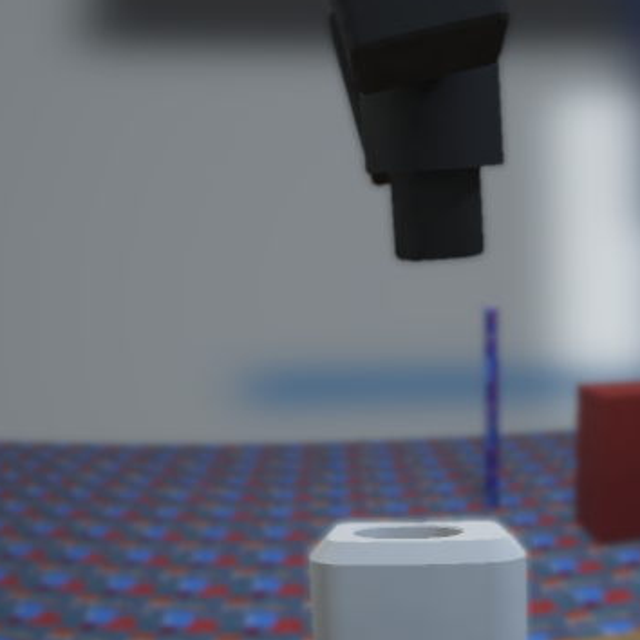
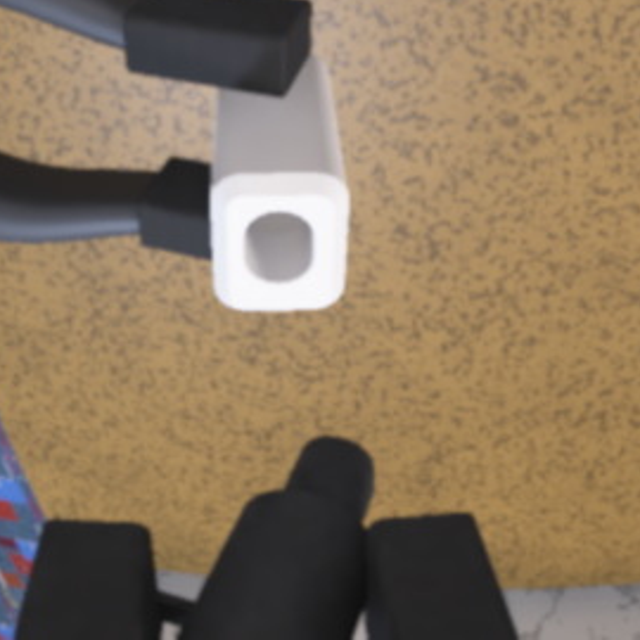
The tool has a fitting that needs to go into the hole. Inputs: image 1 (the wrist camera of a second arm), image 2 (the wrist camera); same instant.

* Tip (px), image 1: x=440, y=255
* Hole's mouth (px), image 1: x=407, y=531
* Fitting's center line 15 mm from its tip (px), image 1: x=432, y=130
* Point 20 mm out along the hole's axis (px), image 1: x=404, y=350
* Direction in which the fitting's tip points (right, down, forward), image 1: [0.05, 0.97, 0.22]
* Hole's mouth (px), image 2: x=278, y=249
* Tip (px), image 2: x=339, y=469
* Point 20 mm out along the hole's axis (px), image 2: x=285, y=363
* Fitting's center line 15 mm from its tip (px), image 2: x=293, y=579
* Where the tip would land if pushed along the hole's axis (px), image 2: x=317, y=273
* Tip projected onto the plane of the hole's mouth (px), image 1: x=444, y=523
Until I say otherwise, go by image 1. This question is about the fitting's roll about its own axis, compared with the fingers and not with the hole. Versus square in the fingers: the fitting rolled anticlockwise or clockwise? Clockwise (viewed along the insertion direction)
Anticlockwise
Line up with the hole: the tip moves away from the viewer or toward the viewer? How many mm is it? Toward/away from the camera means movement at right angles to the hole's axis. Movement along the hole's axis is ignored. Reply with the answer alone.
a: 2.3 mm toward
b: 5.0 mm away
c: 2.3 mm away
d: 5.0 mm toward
d
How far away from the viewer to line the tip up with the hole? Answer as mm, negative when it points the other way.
-5.0
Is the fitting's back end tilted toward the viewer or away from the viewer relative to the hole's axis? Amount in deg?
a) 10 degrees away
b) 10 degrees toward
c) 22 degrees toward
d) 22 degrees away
c
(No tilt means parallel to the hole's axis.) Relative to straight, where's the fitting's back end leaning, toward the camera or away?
It's leaning toward the camera.
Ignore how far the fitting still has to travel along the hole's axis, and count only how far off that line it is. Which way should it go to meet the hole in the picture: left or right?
Left
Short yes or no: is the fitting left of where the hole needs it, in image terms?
No
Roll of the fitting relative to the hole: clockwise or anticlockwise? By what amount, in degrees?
3 degrees anticlockwise
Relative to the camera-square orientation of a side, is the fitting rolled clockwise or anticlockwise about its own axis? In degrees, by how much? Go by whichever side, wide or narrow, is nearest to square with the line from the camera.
6 degrees anticlockwise
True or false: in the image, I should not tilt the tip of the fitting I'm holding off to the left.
False
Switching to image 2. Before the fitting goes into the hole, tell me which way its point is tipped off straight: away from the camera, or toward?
Away
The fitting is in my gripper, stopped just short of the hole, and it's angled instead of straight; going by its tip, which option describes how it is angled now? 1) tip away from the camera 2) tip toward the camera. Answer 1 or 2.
1
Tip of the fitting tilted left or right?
Right
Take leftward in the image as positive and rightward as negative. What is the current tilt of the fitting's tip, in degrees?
-21°
